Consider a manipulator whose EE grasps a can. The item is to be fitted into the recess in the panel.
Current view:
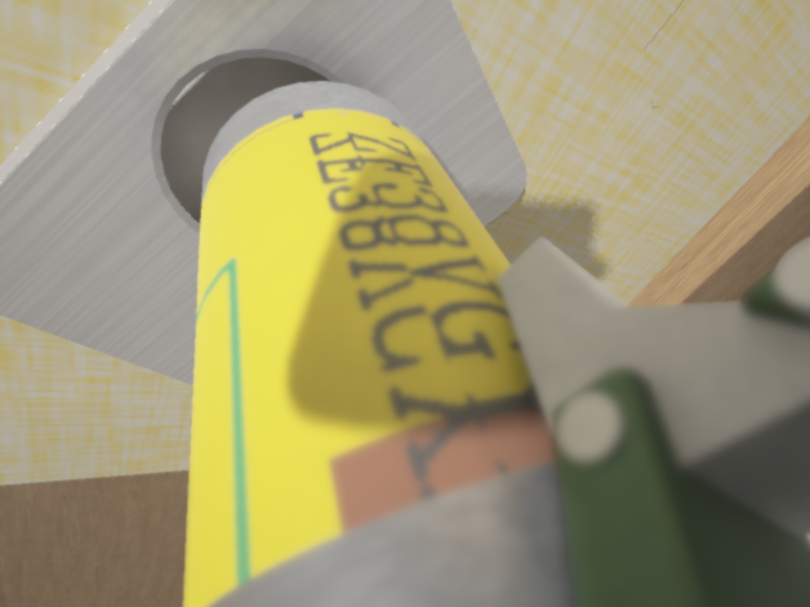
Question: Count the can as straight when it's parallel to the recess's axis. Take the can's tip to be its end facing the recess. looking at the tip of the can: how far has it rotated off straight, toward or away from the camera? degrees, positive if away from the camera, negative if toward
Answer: -4°
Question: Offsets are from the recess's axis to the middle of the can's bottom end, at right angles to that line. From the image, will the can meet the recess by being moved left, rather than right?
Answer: Yes
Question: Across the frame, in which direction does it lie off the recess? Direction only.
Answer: right
